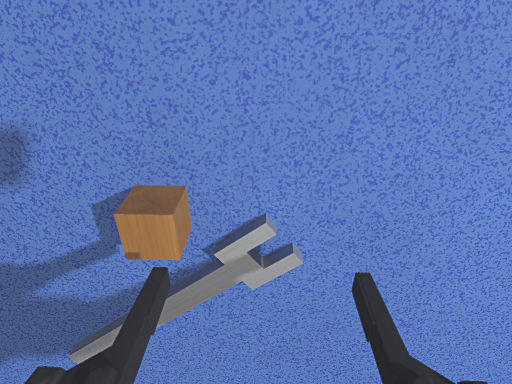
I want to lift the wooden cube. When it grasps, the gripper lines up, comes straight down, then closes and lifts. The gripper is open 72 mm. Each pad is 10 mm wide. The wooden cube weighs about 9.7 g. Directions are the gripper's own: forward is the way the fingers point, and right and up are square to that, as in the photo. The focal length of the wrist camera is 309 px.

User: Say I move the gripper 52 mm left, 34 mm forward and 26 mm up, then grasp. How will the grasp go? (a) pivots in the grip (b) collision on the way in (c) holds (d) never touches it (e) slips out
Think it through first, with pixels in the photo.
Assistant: Open fingertips: (67, 176) and (227, 179)
Their height above the table: 11 mm
Way in: clear.
Between the pads: nothing. They close 5 mm to the side of it.
Answer: d

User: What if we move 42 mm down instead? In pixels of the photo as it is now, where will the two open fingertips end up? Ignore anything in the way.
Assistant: (181, 342) and (338, 347)

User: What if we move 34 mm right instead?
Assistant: (255, 278) and (441, 283)

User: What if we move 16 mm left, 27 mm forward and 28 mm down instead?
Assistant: (159, 275) and (298, 279)

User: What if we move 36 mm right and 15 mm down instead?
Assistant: (260, 304) and (435, 309)

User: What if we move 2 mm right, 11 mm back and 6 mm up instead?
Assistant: (165, 287) and (369, 292)

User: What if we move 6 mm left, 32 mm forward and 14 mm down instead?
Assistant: (178, 250) and (321, 253)

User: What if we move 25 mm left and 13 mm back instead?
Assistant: (90, 300) and (290, 306)
